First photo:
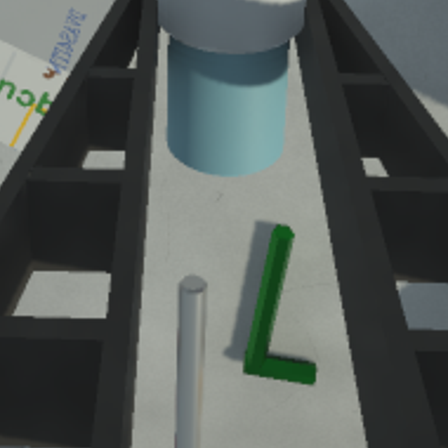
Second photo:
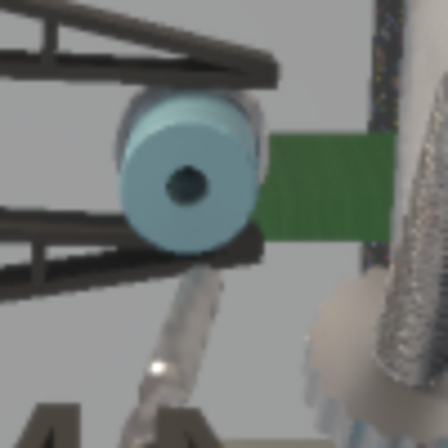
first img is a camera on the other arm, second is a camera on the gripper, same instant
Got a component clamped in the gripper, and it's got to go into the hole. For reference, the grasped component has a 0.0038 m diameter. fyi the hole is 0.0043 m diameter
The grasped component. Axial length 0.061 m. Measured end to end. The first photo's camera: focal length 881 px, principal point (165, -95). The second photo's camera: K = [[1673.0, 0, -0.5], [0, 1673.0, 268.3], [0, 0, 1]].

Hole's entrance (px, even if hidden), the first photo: (224, 143)
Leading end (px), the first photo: (192, 282)
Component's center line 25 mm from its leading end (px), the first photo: (188, 439)
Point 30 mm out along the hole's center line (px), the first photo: (217, 340)
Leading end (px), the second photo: (202, 284)
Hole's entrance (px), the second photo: (187, 187)
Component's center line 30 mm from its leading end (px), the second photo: (161, 401)
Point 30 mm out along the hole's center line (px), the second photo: (179, 269)
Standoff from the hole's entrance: 22.6 mm
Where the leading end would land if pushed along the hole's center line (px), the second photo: (205, 221)
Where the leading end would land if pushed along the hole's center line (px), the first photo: (196, 133)
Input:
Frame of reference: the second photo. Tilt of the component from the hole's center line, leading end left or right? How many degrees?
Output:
Right, 5°
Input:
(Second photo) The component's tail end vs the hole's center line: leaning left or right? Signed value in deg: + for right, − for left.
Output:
-5
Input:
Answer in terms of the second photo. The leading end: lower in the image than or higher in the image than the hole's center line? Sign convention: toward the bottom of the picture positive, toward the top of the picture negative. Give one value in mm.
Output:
3.5
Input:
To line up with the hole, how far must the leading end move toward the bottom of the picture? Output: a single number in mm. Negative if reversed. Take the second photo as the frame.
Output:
-3.5
